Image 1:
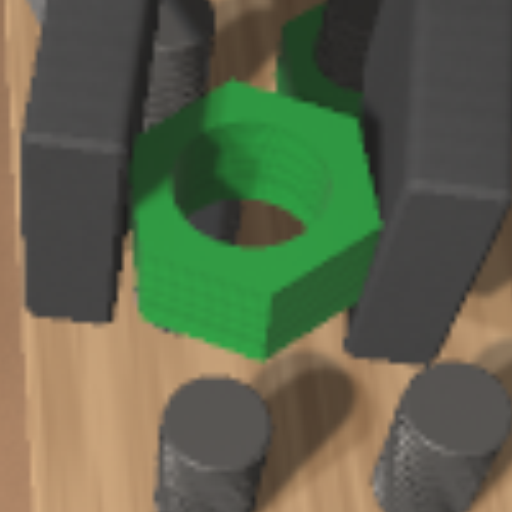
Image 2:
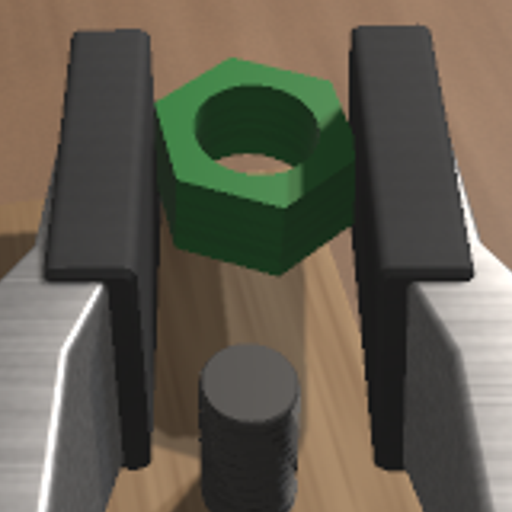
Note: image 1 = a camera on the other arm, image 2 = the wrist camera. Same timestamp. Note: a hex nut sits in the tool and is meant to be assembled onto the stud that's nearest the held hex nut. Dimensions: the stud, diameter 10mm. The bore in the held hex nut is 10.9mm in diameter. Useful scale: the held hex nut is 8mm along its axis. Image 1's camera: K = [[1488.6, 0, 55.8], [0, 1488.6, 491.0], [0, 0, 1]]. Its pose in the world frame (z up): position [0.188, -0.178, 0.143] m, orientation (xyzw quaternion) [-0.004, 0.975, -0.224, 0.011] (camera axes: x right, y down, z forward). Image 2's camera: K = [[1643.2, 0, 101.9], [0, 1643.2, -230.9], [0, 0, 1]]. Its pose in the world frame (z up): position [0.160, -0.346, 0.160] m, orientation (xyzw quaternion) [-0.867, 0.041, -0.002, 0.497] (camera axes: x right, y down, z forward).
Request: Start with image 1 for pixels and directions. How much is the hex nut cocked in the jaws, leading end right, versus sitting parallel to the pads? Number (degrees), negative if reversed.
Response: 4
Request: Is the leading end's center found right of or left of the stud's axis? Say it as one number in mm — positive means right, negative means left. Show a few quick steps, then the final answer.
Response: Leading end at (243, 257), stud at (217, 421)
Gap along the axis ≈ 24.5 mm
Pushed straight on, it lands at (217, 419)
Its miss has a component of 0.2 px right
Scale that way ≈ 11.47 px/mm
Offset = 0.2 / 11.47 = 0.0 mm
=> 0.0
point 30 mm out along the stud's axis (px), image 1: (250, 214)
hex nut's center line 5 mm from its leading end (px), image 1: (247, 215)
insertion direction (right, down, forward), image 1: [0.02, 0.44, 0.90]
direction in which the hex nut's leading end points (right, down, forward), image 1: [0.05, 0.46, 0.89]
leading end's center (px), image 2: (251, 198)
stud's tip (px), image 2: (249, 381)
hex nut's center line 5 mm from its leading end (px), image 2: (254, 157)
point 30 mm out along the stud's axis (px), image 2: (252, 150)
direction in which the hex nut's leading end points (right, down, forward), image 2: [0.00, 0.85, 0.53]
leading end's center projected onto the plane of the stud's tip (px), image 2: (249, 383)
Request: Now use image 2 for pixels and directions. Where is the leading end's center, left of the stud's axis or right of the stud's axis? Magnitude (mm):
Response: 0.0 mm
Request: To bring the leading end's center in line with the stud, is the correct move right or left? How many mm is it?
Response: 0.0 mm
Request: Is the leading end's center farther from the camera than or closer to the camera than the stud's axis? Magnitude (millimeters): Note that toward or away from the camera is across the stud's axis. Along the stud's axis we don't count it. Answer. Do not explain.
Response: 0.2 mm closer
